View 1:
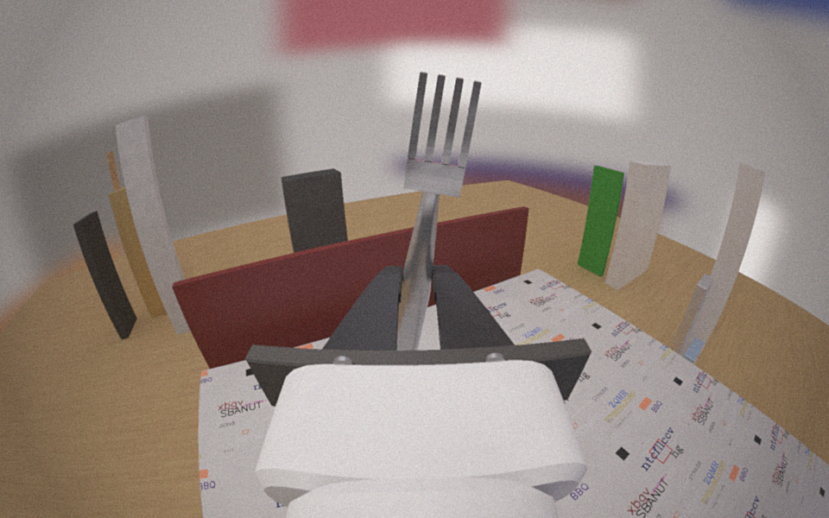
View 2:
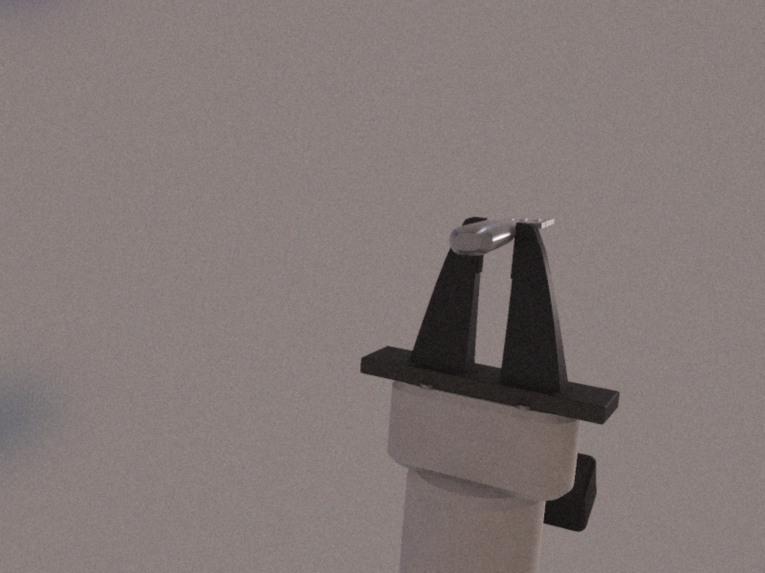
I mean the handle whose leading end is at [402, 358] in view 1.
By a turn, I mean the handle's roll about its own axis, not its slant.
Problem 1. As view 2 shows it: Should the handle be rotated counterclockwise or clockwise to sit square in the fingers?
clockwise
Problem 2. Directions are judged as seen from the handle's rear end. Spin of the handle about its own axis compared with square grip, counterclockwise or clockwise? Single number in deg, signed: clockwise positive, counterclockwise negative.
6
